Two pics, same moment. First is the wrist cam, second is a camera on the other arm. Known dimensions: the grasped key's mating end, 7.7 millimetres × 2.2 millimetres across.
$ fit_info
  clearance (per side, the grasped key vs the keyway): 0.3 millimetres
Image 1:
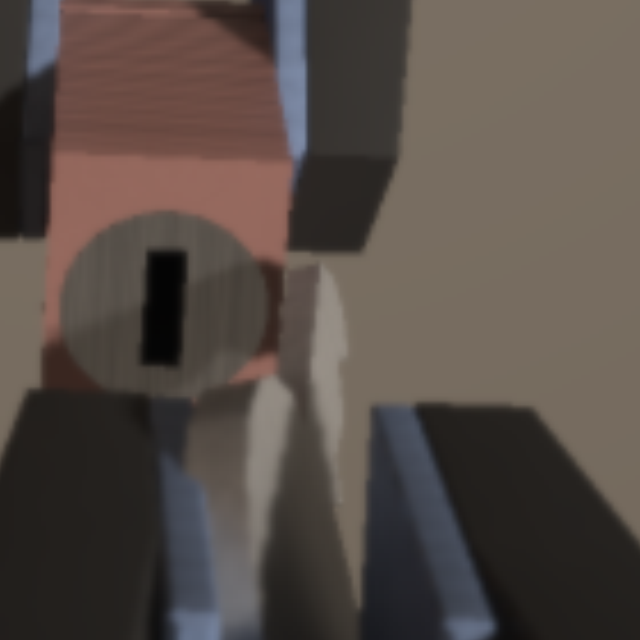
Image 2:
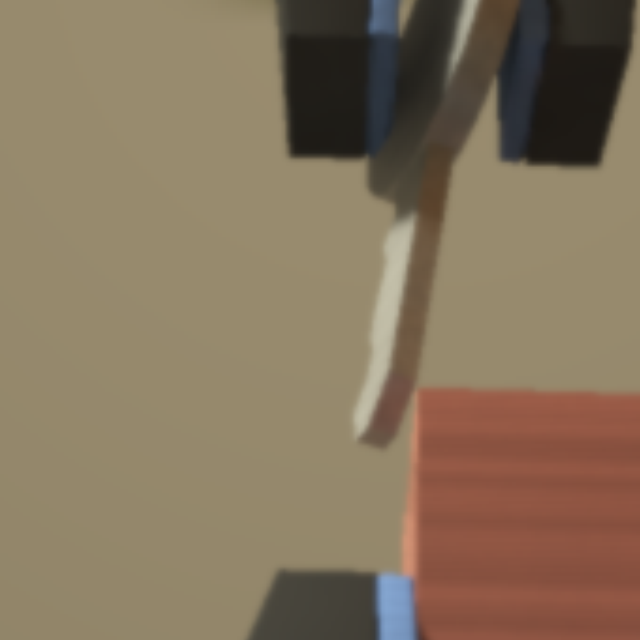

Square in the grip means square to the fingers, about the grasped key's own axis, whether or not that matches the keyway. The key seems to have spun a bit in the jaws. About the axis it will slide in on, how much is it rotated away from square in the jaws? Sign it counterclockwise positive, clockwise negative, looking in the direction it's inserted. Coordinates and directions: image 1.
19°

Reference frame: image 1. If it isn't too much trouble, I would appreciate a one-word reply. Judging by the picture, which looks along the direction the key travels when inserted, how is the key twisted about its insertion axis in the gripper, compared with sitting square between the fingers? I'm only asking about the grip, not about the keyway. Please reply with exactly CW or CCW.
CCW

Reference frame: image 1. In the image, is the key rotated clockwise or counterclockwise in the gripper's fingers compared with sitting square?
counterclockwise

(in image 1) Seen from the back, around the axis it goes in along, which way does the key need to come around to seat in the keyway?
Clockwise

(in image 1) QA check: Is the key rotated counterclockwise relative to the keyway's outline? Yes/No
Yes

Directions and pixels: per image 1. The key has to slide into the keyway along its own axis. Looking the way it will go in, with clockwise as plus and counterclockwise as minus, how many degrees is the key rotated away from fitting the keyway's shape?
-19°

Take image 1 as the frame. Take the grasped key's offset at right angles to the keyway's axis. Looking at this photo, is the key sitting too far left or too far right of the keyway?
It's sitting too far right.

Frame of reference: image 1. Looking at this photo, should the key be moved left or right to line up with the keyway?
It should be moved left.

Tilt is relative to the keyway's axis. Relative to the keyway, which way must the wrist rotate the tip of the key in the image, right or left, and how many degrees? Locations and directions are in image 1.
Left, 8 degrees

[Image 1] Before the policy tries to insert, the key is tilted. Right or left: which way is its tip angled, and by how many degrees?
Right, 8 degrees

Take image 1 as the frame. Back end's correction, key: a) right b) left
a
